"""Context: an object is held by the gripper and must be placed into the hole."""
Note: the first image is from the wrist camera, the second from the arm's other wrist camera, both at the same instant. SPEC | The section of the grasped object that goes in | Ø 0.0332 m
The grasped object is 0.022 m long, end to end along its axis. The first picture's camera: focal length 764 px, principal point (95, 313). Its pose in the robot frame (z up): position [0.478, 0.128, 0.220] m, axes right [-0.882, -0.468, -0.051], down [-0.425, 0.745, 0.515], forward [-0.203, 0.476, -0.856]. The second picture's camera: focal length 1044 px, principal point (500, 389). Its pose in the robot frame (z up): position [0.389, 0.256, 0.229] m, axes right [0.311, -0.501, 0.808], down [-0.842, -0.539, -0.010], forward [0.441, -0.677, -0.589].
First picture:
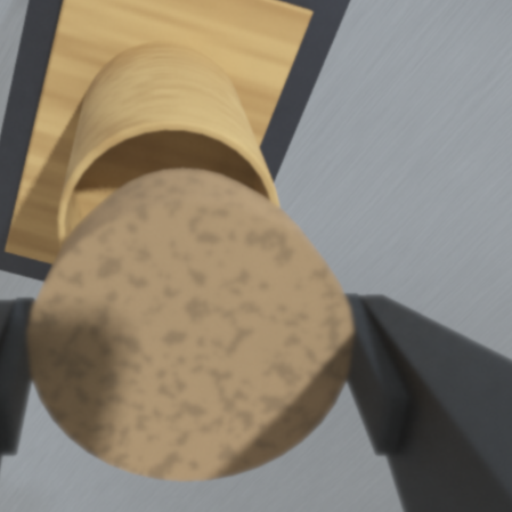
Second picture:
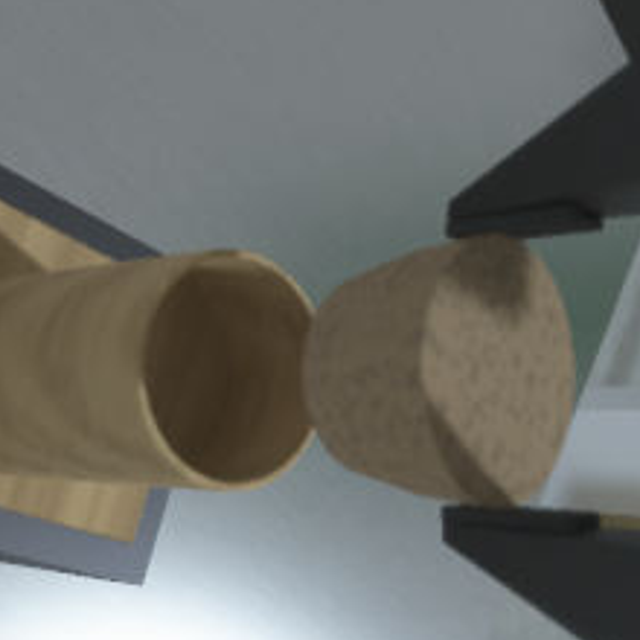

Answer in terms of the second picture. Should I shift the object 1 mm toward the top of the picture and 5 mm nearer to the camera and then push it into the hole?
Not yet. Swing the object's tail end 3° nearer to the camera, pivoting on its leading end. Then make that move, and guide it straight in.
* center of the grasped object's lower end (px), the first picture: (180, 269)
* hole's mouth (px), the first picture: (168, 231)
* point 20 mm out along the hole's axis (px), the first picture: (172, 291)
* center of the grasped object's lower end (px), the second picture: (373, 375)
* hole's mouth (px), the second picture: (241, 370)
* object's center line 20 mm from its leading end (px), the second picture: (492, 371)
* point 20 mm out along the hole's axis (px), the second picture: (337, 367)
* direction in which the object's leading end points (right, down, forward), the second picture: [-0.83, 0.02, 0.55]
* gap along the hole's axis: 22 mm
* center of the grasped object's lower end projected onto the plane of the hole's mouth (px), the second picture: (265, 377)
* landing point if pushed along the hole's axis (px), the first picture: (173, 204)
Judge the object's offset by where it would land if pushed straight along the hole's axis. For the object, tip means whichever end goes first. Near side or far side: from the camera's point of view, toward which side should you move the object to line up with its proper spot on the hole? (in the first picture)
Far side
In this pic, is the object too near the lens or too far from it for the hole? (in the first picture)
Too near
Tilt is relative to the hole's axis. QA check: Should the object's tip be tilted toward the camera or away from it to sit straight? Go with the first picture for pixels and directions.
The tip should be tilted 3° toward the camera.
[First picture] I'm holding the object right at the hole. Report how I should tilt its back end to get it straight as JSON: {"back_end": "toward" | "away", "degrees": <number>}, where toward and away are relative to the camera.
{"back_end": "away", "degrees": 3}
